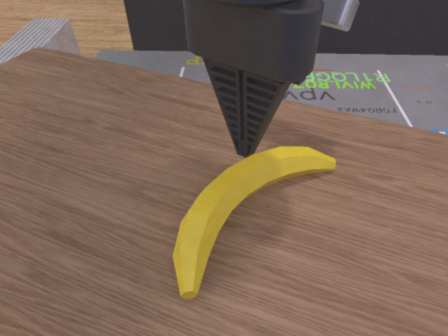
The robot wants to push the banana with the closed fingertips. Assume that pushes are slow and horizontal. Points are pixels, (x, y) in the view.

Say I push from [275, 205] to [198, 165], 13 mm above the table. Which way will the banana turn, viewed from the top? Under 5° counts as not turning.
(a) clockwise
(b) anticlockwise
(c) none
b
